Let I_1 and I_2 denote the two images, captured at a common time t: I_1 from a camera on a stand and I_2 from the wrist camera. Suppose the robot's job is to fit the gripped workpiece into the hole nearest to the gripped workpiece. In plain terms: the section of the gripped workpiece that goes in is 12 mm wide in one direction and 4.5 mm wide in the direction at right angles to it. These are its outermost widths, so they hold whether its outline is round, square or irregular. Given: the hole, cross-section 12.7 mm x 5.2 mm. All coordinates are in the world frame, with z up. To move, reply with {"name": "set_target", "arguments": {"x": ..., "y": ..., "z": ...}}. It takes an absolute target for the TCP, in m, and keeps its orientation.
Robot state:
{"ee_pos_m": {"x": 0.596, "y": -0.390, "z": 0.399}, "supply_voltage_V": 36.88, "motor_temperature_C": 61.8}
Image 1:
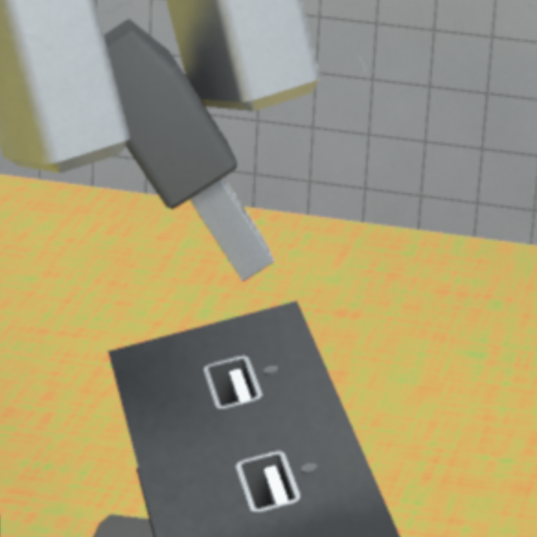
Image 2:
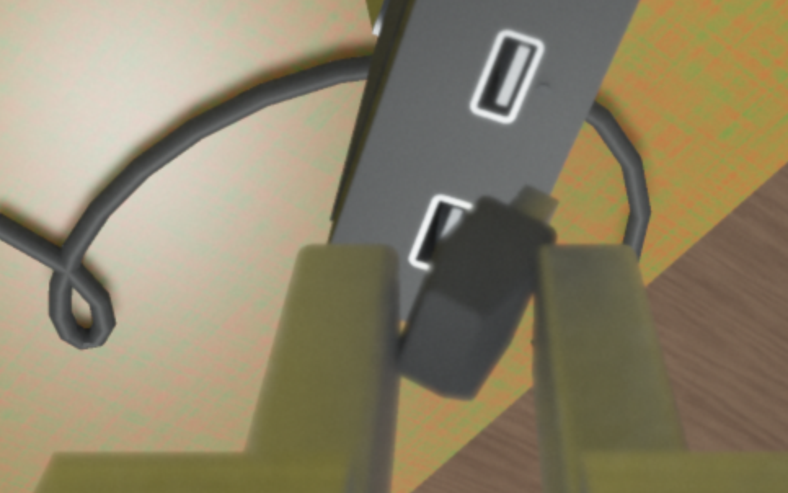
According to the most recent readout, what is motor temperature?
61.8 C
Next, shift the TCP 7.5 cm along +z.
{"name": "set_target", "arguments": {"x": 0.596, "y": -0.390, "z": 0.474}}
